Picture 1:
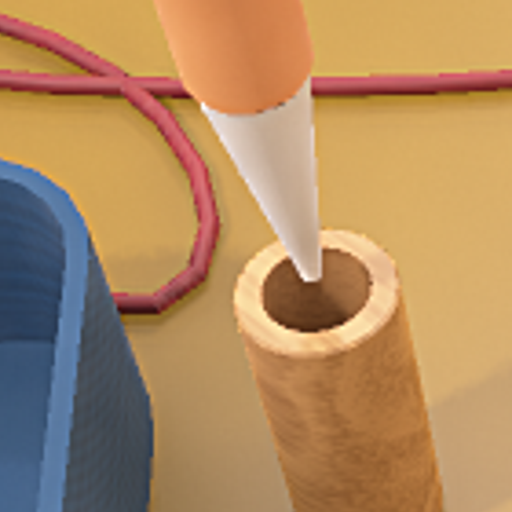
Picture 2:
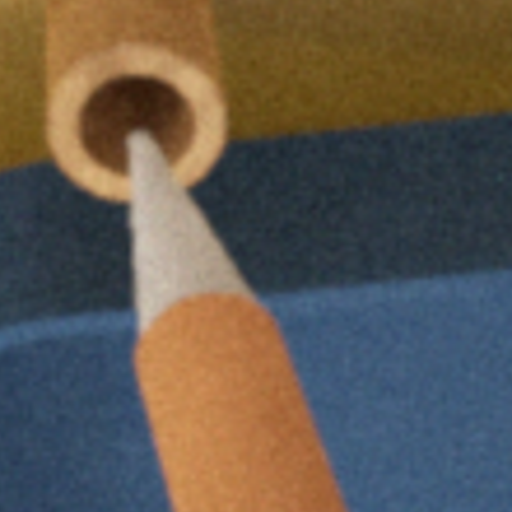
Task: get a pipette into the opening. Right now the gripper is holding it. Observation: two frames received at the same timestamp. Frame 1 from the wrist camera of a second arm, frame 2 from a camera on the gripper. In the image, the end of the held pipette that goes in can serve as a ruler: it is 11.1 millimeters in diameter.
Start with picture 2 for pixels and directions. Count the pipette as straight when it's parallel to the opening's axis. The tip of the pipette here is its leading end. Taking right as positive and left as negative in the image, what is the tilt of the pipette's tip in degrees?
-7.4°
